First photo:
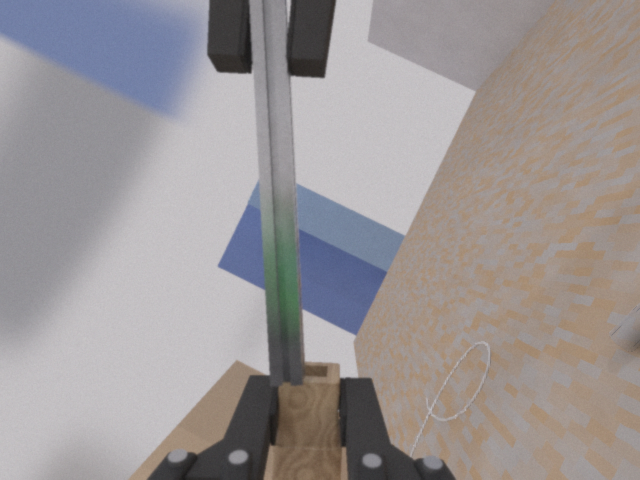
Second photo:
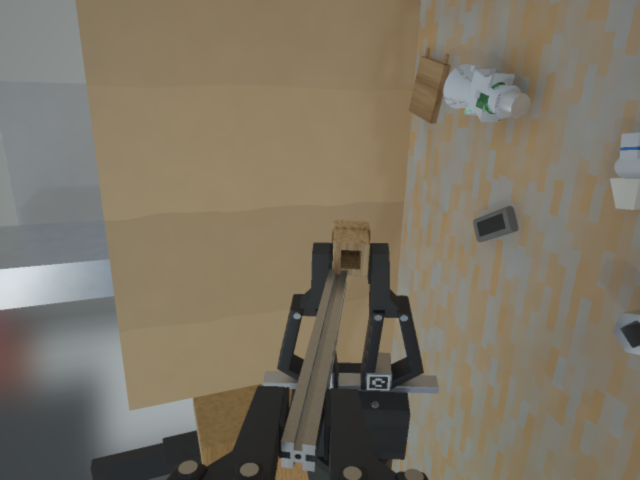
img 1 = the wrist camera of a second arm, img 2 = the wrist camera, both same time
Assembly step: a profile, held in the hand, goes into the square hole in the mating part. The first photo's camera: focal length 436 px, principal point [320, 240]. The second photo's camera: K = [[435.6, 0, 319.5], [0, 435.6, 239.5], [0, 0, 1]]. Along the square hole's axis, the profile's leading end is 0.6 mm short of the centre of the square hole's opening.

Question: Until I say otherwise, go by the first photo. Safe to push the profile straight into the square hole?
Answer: No. Tilt the profile's back end 5° right, pivoting on its tip. Move the profile 7 mm right and 11 mm to the far side. Then slide it straight in.
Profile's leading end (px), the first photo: [288, 380]
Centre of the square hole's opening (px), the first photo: [311, 370]
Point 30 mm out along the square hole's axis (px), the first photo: [313, 282]
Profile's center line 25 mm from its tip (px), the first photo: [284, 300]
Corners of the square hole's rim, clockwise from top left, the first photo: [296, 364], [327, 366], [326, 377], [293, 375]
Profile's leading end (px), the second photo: [338, 278]
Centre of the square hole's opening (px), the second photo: [350, 259]
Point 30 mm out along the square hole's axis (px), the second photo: [351, 284]
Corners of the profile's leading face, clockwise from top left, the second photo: [329, 269], [347, 270], [346, 287], [328, 285]
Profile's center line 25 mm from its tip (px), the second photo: [333, 300]
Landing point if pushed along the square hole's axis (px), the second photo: [338, 277]
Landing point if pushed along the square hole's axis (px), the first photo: [288, 381]
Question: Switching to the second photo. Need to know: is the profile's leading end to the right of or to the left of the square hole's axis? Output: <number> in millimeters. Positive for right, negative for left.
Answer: -7
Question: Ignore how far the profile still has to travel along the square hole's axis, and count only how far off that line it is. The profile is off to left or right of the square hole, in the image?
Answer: Left
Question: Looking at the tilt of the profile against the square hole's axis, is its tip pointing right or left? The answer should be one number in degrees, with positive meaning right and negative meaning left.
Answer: 5
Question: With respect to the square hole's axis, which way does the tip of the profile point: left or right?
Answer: Right
